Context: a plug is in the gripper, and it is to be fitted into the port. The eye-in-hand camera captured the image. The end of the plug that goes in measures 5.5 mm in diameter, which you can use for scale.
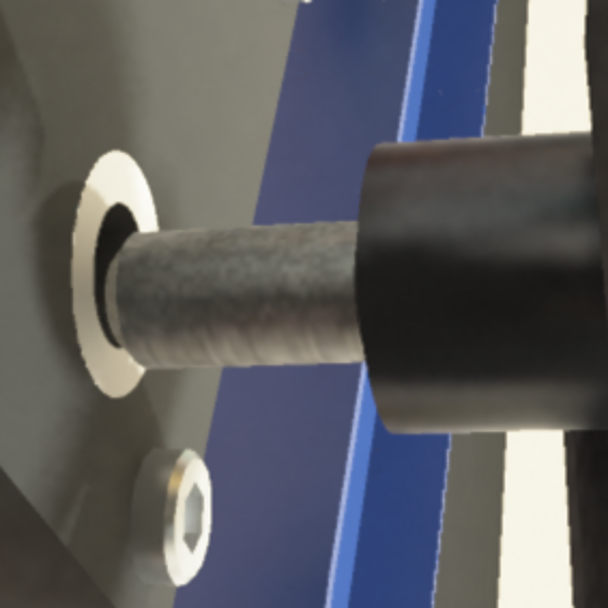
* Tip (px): (126, 301)
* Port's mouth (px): (119, 276)
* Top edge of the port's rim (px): (120, 202)
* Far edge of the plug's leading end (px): (145, 301)
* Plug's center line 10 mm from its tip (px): (366, 291)
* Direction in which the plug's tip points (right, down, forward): [-0.99, 0.02, 0.16]
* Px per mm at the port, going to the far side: 8.5
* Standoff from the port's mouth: 0.0013 m
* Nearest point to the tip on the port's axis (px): (148, 277)
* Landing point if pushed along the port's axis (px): (96, 300)
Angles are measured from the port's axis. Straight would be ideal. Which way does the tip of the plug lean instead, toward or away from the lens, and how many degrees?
Away from the lens, 4°
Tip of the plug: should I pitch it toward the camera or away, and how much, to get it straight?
Toward, 4°
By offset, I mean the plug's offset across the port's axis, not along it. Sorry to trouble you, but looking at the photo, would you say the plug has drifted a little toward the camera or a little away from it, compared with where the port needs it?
toward
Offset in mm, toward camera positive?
2.6 mm
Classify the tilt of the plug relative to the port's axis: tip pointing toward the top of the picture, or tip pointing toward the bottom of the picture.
Down
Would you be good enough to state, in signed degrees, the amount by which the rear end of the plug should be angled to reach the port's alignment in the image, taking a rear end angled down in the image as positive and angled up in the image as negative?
+5°
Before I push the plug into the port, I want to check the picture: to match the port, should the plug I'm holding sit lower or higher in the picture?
higher
